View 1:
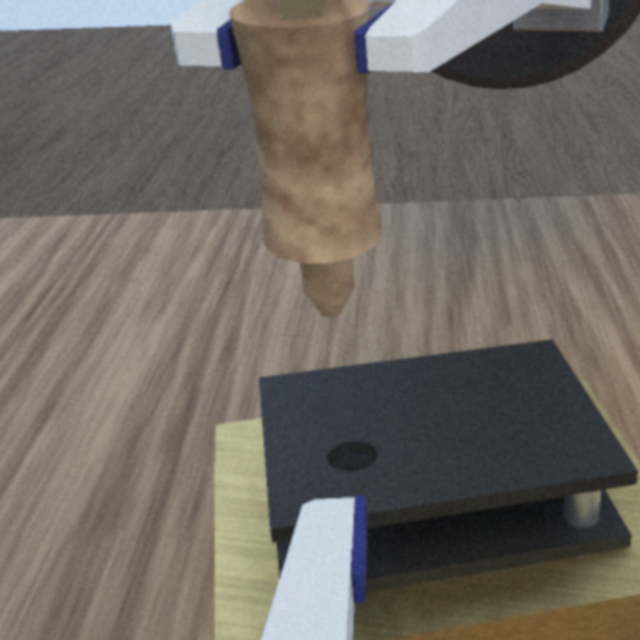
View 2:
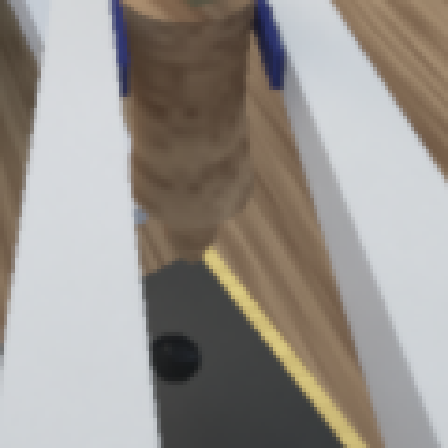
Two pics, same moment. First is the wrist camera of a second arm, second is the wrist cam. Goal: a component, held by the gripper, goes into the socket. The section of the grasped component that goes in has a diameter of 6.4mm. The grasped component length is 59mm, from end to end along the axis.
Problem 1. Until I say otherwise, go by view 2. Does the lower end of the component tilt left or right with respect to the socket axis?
Right

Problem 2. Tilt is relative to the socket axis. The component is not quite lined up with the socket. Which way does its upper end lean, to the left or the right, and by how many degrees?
To the left, 2°

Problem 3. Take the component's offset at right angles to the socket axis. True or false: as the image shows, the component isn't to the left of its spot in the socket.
True

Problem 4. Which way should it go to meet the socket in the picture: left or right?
Left

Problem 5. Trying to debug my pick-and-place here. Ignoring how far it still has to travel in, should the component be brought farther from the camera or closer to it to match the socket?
Farther

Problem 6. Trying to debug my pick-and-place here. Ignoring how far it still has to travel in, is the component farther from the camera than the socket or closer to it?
Closer

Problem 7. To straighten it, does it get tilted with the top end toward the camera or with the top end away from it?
Top toward
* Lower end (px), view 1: (331, 312)
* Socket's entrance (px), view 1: (352, 455)
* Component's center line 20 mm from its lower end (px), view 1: (316, 164)
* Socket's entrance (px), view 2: (173, 357)
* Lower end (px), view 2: (191, 253)
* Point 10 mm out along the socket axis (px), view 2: (175, 306)
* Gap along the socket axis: 21.3 mm
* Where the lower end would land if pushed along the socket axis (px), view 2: (187, 368)
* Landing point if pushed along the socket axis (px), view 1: (345, 448)
